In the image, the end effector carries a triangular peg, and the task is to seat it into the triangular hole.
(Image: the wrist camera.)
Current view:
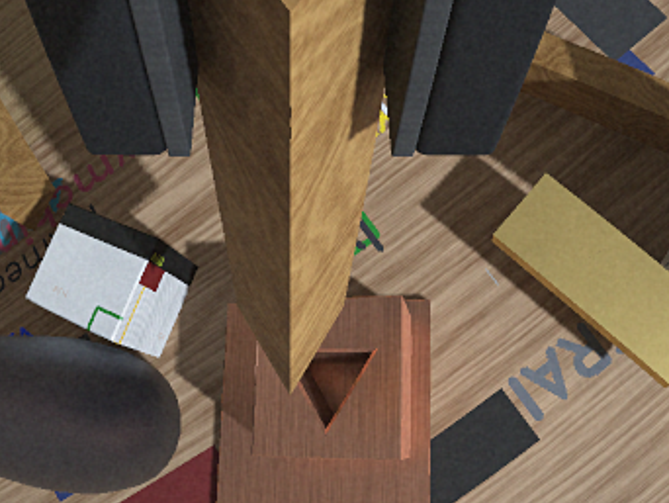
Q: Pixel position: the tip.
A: (290, 335)
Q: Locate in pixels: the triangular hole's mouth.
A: (326, 377)
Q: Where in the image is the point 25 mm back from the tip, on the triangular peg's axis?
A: (290, 293)
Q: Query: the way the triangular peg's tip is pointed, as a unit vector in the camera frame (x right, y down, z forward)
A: [0.02, 0.54, 0.84]
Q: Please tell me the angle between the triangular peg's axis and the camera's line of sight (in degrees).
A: 17°
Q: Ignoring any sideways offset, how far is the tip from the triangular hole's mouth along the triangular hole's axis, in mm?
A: Unclear when looking along the axis: probably 34 to 54 mm. A side view would help.
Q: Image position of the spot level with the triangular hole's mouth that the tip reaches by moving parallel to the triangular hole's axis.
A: (327, 359)
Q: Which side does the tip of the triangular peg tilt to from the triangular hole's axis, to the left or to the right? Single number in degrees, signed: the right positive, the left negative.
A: -13
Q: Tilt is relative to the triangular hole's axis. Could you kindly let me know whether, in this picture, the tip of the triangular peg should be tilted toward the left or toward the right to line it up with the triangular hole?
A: The tip should be tilted toward the right.
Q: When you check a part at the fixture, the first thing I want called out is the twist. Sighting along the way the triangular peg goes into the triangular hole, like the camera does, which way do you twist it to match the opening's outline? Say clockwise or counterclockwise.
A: clockwise
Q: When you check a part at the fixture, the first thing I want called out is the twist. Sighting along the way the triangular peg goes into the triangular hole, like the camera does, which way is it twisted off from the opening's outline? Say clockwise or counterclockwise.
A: counterclockwise
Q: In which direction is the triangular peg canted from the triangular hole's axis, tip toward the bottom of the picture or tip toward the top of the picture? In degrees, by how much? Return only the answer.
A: down, 8°
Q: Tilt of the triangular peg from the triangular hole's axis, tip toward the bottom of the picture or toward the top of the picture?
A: down
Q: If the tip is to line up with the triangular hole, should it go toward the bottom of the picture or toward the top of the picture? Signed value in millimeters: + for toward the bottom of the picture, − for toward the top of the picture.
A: 4.9
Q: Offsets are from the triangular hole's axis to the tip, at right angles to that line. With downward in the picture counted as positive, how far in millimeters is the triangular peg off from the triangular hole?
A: -4.9 mm
